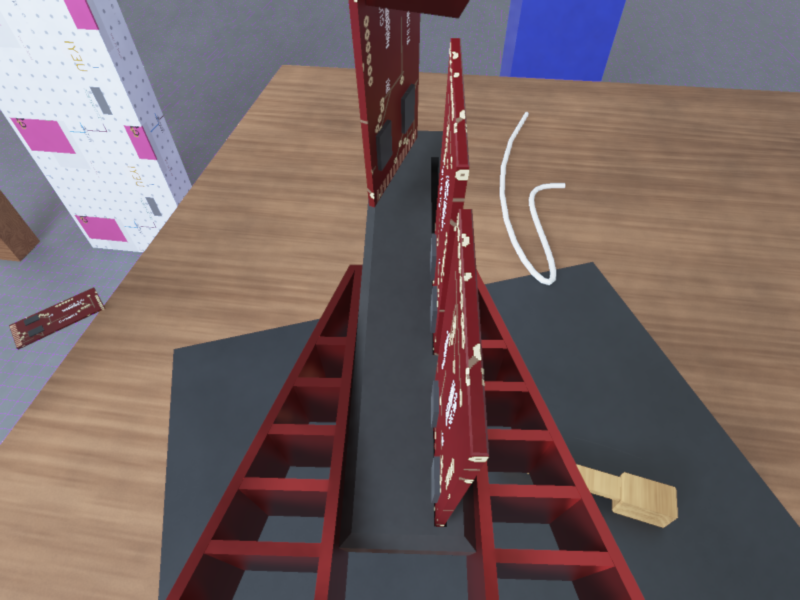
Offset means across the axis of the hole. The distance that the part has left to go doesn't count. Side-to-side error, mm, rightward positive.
-11 mm
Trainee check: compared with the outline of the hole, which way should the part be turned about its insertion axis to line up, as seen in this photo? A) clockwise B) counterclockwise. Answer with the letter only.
B
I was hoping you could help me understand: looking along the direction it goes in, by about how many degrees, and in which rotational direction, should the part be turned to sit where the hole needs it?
21.8° counterclockwise
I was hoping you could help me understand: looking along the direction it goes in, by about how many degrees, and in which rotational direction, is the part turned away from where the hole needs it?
21.8° clockwise
